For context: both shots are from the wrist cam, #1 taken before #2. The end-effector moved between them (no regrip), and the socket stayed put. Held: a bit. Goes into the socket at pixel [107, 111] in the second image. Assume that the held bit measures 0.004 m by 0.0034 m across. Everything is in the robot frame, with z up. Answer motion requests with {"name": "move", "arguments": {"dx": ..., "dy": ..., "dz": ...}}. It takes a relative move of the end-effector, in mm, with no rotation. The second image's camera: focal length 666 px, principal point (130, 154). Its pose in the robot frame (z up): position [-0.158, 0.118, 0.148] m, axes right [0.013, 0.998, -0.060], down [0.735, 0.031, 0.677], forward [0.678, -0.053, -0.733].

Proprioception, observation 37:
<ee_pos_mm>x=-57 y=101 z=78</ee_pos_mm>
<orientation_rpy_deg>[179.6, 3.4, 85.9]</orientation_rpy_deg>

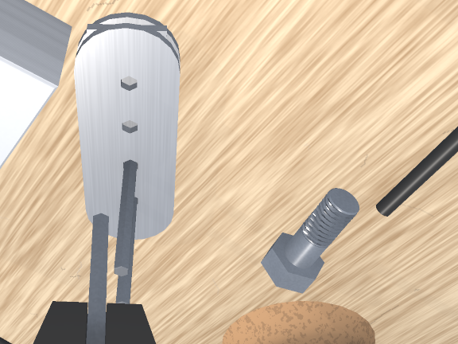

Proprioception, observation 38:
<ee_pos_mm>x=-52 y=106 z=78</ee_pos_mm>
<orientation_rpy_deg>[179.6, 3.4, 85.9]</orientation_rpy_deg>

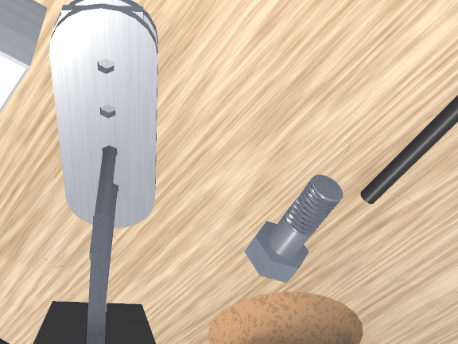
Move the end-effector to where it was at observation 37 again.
{"name": "move", "arguments": {"dx": -5, "dy": -5, "dz": 0}}
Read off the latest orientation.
[179.6, 3.4, 85.9]
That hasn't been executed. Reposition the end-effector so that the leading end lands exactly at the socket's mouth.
{"name": "move", "arguments": {"dx": -2, "dy": -1, "dz": -35}}
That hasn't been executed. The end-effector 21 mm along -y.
{"name": "move", "arguments": {"dx": 0, "dy": -21, "dz": 0}}
